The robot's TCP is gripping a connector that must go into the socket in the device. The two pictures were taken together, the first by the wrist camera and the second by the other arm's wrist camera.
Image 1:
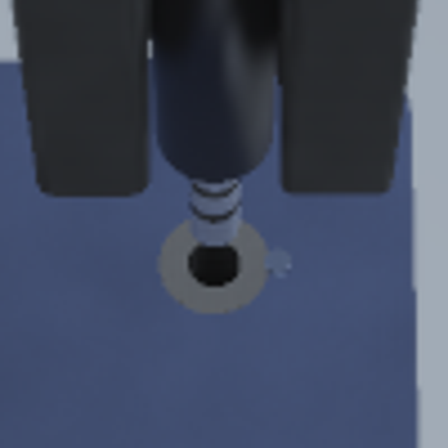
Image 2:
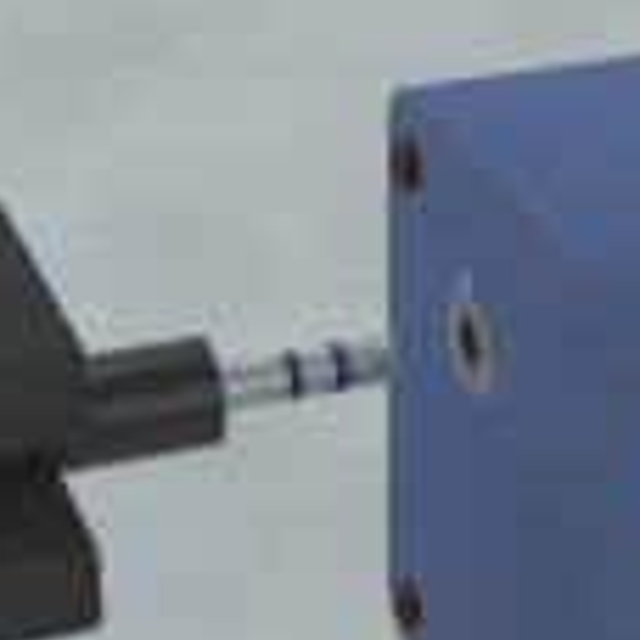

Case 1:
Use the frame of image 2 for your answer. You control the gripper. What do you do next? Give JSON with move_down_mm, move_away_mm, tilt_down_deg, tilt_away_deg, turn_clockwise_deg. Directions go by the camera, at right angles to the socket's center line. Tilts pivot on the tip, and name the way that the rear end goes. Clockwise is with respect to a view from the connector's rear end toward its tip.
{"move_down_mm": 0.0, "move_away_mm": 0.0, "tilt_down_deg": 0, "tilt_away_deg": 0, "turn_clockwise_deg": 0}
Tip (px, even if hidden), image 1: (214, 228)
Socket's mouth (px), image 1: (214, 263)
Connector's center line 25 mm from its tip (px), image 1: (214, 39)
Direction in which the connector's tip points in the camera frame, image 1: [0.02, 0.27, 0.96]
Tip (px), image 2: (397, 356)
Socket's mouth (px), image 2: (469, 343)
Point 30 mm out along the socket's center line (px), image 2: (64, 416)
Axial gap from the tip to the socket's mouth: 5.6 mm
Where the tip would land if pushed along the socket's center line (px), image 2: (469, 343)
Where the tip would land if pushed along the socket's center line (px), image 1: (214, 263)
